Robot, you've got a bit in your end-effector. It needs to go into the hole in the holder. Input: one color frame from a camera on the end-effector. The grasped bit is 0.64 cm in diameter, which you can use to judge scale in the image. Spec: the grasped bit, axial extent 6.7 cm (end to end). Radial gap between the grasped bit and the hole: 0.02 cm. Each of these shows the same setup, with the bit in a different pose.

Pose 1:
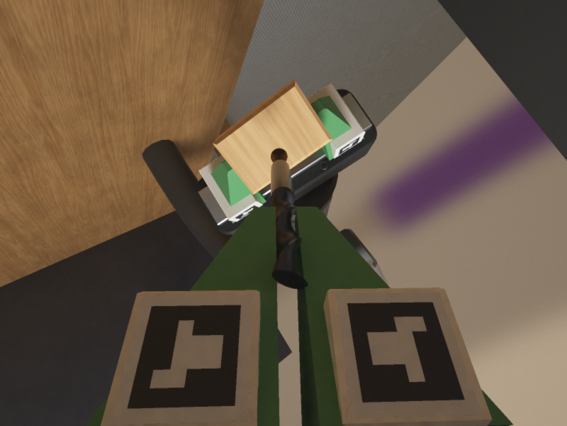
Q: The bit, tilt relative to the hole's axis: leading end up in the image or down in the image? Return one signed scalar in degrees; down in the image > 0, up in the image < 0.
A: 0
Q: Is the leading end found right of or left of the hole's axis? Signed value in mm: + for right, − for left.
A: 0.0
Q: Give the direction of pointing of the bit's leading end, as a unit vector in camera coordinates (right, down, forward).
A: [-0.04, -0.39, 0.92]

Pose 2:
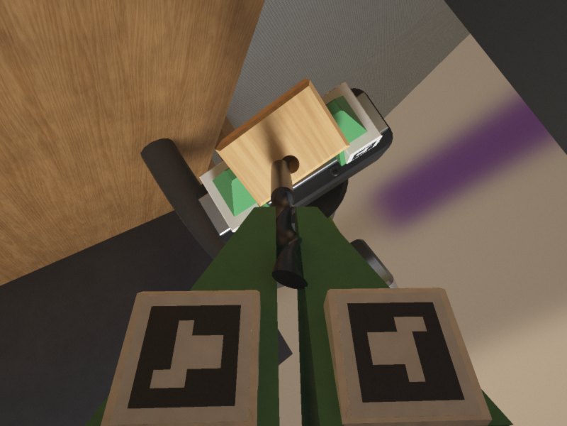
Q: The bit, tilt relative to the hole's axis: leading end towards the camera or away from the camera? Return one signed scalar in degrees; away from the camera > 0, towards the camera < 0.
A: 0
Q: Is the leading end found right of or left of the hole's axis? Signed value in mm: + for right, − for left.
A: -3.5
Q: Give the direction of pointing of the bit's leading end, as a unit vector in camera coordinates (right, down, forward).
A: [-0.04, -0.39, 0.92]
